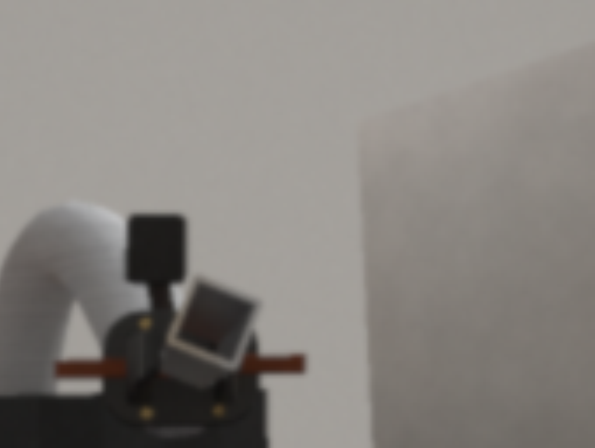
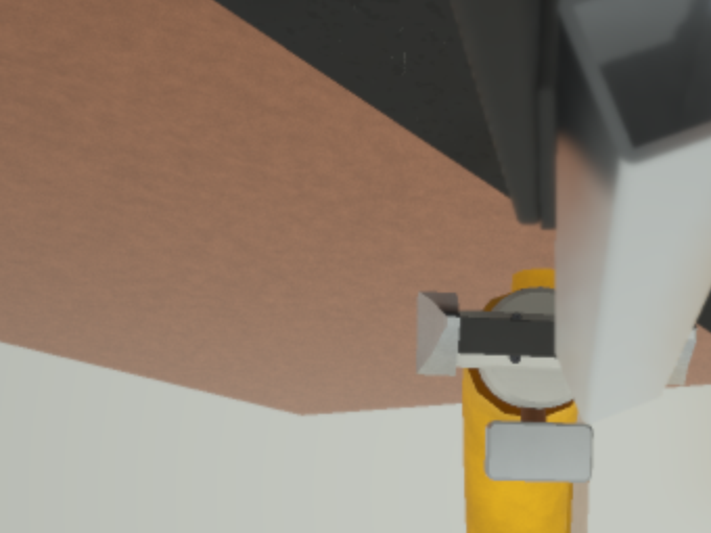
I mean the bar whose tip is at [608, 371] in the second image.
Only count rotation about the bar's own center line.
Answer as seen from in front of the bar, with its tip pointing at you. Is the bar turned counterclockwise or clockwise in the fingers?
Clockwise
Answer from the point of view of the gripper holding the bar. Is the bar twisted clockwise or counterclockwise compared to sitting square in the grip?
Counterclockwise
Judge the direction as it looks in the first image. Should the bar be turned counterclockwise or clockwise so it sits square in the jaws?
Counterclockwise
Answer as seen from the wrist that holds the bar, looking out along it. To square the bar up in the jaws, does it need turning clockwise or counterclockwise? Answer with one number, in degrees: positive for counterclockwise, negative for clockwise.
-23
